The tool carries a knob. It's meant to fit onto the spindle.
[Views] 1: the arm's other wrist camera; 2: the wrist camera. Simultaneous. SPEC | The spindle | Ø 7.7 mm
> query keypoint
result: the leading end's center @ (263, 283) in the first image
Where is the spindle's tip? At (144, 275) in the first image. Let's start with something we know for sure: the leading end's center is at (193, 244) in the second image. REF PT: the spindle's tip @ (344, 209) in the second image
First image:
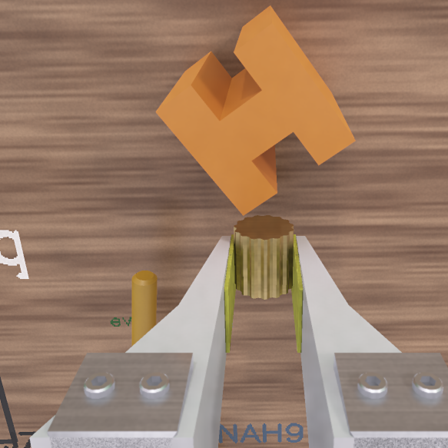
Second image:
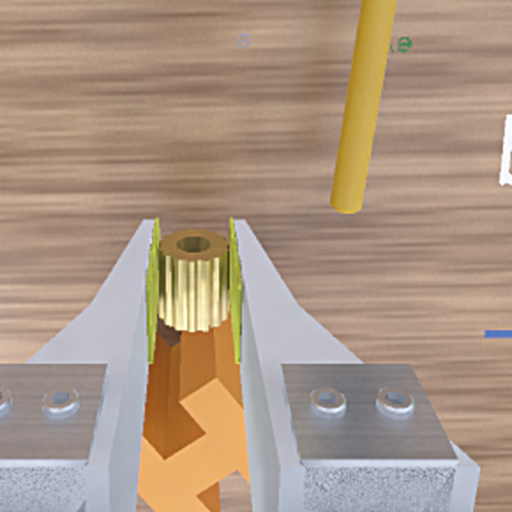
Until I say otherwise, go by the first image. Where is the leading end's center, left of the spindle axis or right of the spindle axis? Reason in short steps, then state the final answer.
Leading end at (263, 283), spindle at (144, 275)
Gap along the axis ≈ 8.0 mm
Pushed straight on, it lands at (261, 306)
Its miss has a component of 118.2 px right
Scale that way ≈ 3.36 px/mm
Offset = 118.2 / 3.36 = 35.2 mm
=> right

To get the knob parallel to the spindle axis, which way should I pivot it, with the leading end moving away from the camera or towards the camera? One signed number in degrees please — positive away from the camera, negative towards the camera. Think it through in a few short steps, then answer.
If it were straight, the knob would be seen about 56° from end-on
It's seen about 60° from end-on
Its tail end leans 60 - 56 = 4° away from the camera, so its leading end points towards the camera
=> 4

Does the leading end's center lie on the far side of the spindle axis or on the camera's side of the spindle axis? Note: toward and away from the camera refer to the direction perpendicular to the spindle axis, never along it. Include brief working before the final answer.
The first image: leading end at (263, 283), spindle at (144, 275)
The second image: leading end at (193, 244), spindle at (344, 209)
Let g be the gap along the axis, d the offset away from the first image's camera, and s the offset to the right in the first image
s ≈ 35.2 mm
In the first image it looks -3.4 mm out along the axis: 0.83 g + 0.56 d - 0.07 s = -3.4
In the second image it looks 13.9 mm out along the axis: 0.95 g - 0.3 d + 0.06 s = 13.9
Solving: g = 8.1 mm, d = -13.7 mm
=> camera's side

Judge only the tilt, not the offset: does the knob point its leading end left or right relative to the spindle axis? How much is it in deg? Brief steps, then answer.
Leading end at (263, 283)
10 mm back along its center line: (263, 252)
If it were straight, that would be at (267, 253)
The difference has a component of 3.3 px left
At about 3.56 px/mm, that's 3.3 / 3.56 = 0.9 mm
Its tail end leans asin(0.9 / 10) = 5° that way, so its leading end points right
=> 5° right
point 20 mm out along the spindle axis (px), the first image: (145, 217)
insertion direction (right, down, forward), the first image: [-0.10, 0.92, 0.38]
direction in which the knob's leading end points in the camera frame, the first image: [0.00, 0.95, 0.31]
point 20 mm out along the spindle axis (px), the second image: (332, 284)
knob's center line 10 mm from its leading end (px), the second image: (193, 282)
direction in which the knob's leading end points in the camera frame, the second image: [0.00, -0.95, -0.31]
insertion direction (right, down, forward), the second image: [0.10, -0.97, -0.24]
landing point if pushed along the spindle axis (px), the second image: (197, 211)

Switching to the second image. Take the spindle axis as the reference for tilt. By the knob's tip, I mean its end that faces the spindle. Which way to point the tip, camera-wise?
Away from the camera.

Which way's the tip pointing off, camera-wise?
Toward the camera.
